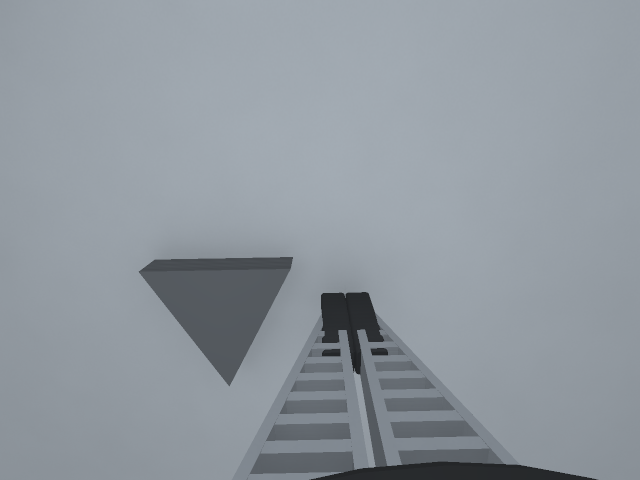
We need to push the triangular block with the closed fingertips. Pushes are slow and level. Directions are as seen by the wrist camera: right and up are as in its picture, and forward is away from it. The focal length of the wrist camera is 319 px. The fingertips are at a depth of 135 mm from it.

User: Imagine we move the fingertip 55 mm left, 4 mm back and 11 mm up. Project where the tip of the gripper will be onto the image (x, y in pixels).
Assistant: (211, 276)

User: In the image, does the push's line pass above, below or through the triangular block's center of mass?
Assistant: Above it

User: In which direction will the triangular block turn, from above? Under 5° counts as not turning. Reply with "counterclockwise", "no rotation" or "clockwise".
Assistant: counterclockwise

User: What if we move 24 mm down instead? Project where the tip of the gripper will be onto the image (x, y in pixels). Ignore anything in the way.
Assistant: (344, 359)

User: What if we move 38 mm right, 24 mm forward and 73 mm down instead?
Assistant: (416, 438)

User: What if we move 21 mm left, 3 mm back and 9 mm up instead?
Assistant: (295, 280)

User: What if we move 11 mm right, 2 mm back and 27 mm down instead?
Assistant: (371, 369)
